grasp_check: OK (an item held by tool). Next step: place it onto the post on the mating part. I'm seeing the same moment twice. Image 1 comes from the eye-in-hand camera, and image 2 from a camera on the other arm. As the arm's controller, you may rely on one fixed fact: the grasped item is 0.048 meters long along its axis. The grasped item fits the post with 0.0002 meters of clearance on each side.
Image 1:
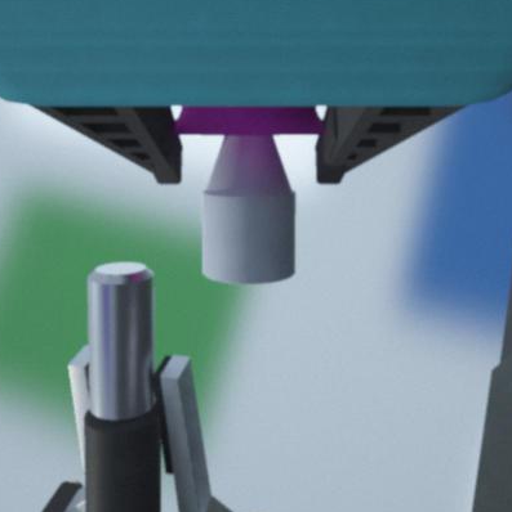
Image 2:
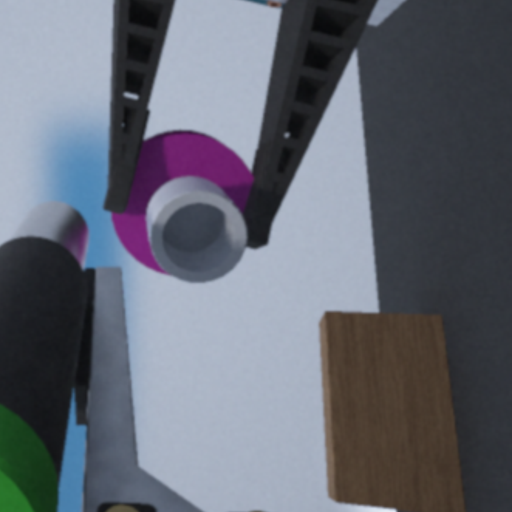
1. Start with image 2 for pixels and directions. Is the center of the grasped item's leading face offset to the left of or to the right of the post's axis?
Right
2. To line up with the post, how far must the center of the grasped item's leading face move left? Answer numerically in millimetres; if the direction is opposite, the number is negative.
35
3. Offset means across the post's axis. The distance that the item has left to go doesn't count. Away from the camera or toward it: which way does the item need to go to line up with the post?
toward
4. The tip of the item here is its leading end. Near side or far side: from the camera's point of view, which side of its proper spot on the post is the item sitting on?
Far side
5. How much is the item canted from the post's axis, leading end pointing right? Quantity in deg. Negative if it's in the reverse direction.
0
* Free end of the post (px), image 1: [120, 268]
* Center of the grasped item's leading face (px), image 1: [248, 272]
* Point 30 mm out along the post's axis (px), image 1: [119, 155]
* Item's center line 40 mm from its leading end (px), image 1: [248, 112]
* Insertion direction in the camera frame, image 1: [0.00, 1.00, 0.06]
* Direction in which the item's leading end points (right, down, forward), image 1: [0.00, 1.00, 0.06]
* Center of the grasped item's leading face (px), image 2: [198, 237]
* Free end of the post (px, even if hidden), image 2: [54, 233]
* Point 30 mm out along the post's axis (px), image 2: [65, 207]
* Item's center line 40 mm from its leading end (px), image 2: [182, 203]
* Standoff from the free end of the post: 1 mm
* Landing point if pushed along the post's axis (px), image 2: [198, 238]
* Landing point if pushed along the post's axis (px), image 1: [248, 275]
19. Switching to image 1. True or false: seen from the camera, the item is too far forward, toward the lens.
True
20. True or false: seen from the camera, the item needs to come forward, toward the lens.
False
